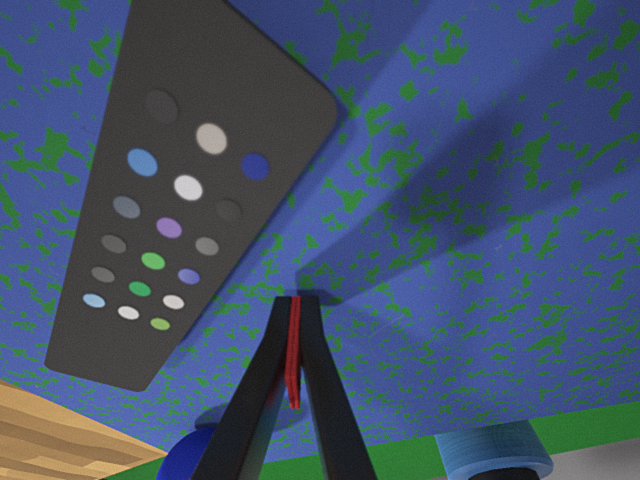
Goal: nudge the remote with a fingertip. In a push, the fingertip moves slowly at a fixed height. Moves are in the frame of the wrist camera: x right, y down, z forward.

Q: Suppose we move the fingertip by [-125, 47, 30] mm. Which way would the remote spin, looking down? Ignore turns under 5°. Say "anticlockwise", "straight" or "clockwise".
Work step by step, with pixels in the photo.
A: The push goes from [298, 312] to [85, 379].
In the photo, it goes mostly left.
The center of mass is at [156, 265].
The push's line passes below the center of mass.
Pushing left, below the center of mass, turns it clockwise.
Answer: clockwise
